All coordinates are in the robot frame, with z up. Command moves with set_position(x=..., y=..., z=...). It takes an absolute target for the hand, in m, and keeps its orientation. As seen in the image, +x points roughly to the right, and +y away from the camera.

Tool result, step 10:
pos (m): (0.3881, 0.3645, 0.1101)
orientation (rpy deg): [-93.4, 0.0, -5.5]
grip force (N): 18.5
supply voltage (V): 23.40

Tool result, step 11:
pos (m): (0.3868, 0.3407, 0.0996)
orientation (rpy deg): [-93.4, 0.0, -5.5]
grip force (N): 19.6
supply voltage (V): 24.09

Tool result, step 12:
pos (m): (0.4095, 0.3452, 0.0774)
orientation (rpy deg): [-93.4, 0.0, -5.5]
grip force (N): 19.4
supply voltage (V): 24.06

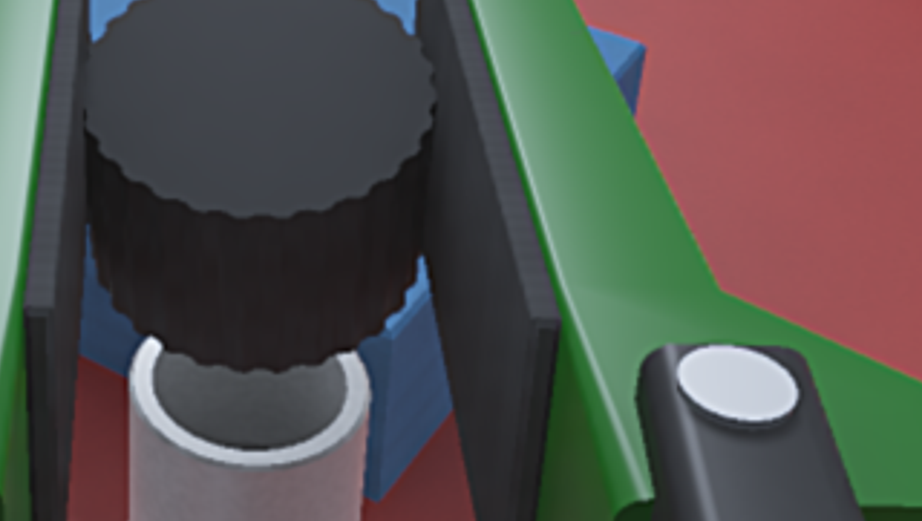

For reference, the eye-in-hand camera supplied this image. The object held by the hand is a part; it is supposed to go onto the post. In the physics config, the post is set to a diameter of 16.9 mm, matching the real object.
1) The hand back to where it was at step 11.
set_position(x=0.3868, y=0.3407, z=0.0996)
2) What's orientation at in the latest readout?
[-93.4, 0.0, -5.5]
